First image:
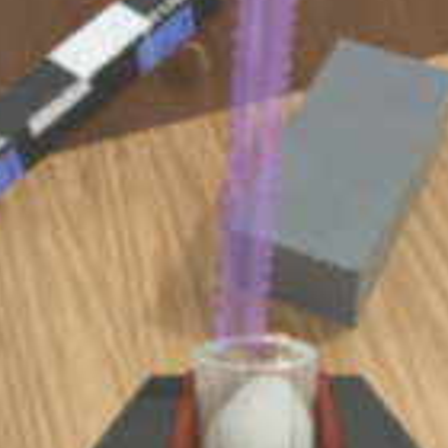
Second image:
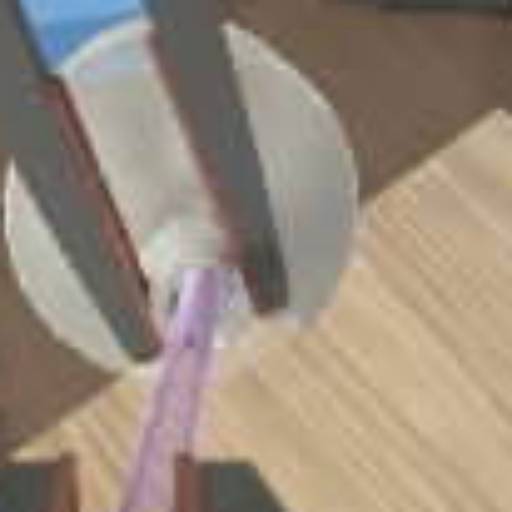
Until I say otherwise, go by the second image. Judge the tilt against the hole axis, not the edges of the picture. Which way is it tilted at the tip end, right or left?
right

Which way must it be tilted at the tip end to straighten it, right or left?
left

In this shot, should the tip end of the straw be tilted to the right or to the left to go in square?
It should be tilted to the left.

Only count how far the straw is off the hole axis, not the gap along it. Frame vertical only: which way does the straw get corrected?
Toward the bottom
